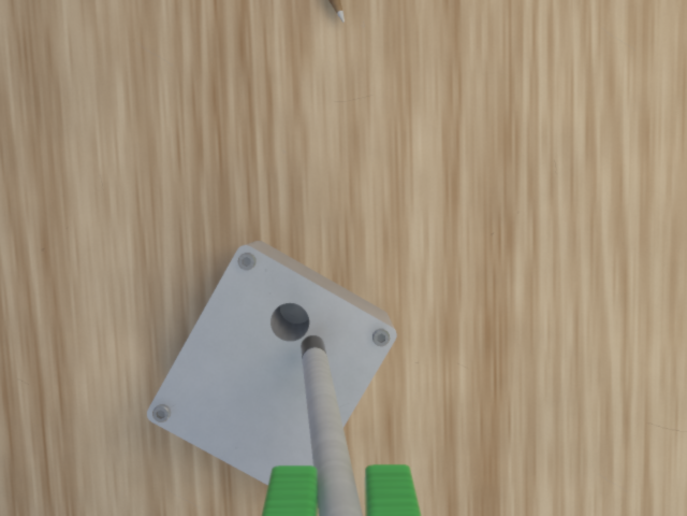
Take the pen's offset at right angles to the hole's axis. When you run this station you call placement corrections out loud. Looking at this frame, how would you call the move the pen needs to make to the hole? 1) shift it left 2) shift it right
1
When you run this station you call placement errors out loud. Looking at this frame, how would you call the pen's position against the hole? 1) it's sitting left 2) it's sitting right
2
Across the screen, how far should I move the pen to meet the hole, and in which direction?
9.2 mm to the left
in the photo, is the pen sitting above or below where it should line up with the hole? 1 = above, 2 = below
2
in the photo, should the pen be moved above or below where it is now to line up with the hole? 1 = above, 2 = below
1
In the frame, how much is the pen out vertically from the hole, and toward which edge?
6.7 mm, toward the bottom edge
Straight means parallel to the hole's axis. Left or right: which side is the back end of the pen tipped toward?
Right
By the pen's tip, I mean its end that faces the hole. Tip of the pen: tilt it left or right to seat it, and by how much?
Right by 7°
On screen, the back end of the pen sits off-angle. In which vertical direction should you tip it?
Up
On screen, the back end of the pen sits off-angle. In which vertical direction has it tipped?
Down
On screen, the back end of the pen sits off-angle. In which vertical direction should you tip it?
Up
